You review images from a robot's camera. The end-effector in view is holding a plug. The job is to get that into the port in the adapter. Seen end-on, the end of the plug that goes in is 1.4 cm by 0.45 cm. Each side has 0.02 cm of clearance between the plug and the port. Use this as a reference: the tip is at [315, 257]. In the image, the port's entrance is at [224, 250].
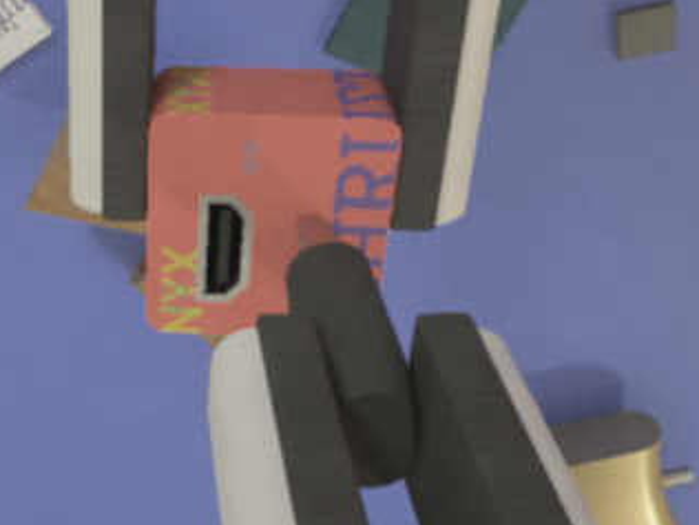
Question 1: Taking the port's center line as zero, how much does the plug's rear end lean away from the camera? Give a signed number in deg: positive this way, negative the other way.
3
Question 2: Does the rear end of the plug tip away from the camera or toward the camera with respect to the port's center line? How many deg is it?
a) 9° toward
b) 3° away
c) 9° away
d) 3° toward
b
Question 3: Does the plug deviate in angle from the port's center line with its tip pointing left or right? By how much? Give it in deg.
5° left
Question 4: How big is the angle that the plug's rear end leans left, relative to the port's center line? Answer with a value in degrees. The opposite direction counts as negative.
-5
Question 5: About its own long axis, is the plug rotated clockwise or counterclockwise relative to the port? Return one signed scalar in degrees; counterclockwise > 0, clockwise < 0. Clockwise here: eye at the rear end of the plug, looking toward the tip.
8
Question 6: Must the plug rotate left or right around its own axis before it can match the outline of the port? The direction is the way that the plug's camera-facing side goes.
right
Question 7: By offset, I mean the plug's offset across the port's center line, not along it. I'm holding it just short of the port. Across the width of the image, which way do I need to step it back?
To the left.
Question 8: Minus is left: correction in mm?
-12.0 mm
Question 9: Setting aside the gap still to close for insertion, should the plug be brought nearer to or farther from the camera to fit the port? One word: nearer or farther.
nearer
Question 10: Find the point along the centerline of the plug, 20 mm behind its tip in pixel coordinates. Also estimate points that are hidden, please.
[344, 349]
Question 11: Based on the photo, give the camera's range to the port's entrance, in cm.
15.4 cm
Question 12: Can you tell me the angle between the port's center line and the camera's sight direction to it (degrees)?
31
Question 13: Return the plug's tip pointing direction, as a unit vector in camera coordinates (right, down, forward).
[0.00, -0.55, 0.84]
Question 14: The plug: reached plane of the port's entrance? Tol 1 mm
yes
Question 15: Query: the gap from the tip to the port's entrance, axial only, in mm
0.5
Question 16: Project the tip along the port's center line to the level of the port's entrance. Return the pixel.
[315, 255]
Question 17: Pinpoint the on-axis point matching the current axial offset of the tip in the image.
[224, 252]
